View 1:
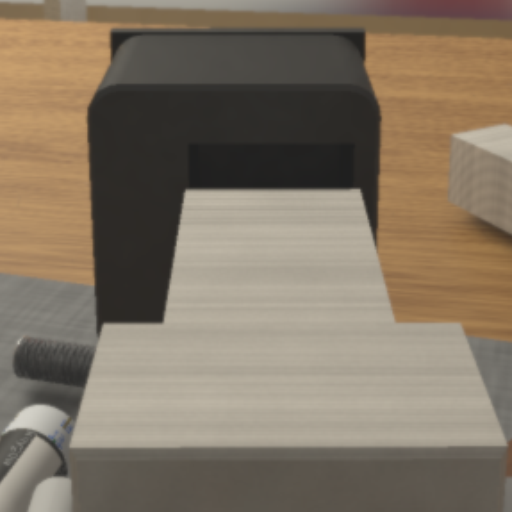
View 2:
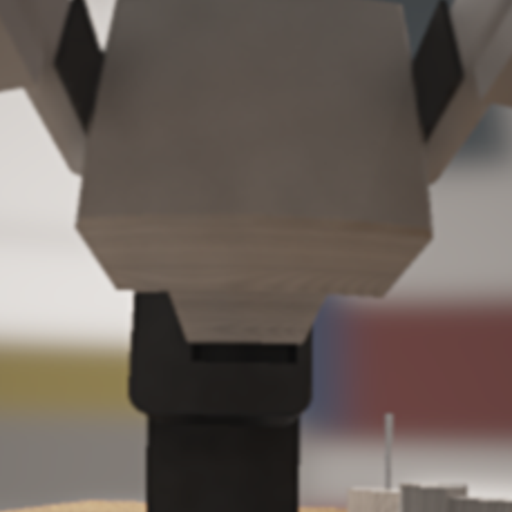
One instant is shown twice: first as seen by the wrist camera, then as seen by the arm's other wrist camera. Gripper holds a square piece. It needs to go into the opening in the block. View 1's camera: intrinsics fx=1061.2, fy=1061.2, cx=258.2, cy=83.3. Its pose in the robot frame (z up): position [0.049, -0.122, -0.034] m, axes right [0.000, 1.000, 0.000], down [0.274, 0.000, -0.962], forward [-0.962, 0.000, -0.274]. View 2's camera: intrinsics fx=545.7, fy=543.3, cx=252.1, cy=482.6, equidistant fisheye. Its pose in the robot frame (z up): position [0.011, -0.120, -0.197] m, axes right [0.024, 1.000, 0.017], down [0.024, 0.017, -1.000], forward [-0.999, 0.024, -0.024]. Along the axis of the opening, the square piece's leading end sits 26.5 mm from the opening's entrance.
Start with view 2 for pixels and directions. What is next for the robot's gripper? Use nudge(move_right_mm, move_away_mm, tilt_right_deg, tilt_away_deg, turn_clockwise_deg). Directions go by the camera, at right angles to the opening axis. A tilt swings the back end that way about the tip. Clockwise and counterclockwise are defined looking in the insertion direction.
nudge(0.0, -0.3, 0, 0, 0)
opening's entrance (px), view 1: (271, 220)
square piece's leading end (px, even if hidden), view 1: (272, 267)
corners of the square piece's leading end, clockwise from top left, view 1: (190, 192), (354, 192), (350, 339), (193, 339)
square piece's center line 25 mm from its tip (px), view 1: (274, 322)
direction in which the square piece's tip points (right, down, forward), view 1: [-0.01, -0.27, 0.96]
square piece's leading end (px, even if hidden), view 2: (246, 289)
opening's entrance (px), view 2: (245, 312)
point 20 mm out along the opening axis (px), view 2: (245, 296)
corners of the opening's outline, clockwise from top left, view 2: (194, 264), (297, 266), (297, 364), (190, 362)
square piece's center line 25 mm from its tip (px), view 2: (247, 261)
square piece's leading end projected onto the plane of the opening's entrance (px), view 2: (245, 311)
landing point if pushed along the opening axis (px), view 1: (271, 219)
